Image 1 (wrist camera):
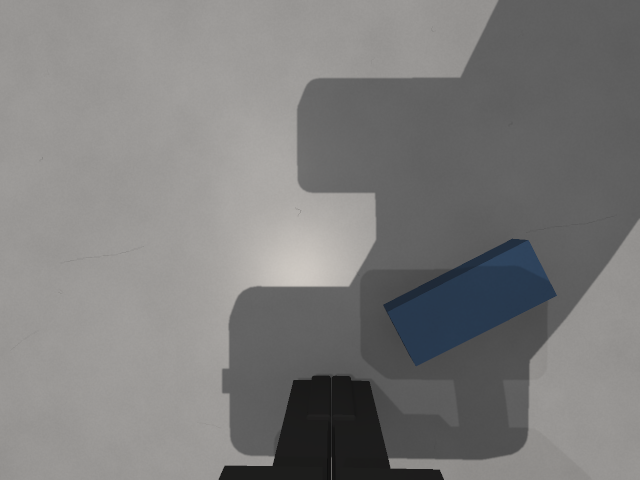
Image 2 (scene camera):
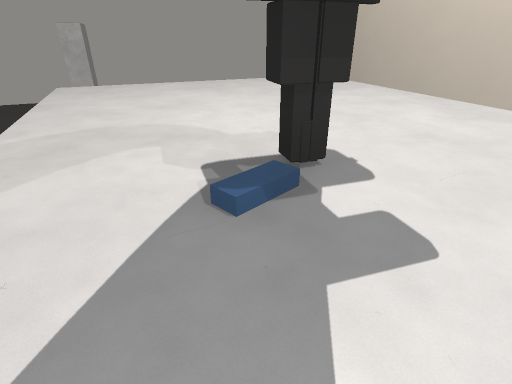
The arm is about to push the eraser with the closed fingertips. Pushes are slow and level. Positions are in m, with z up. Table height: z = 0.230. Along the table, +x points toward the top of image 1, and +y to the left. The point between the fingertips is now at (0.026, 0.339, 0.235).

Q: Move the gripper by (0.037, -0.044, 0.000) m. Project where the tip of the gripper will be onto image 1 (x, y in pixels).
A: (446, 315)

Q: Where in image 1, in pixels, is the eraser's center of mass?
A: (465, 300)

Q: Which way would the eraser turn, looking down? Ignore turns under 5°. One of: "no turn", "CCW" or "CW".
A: no turn
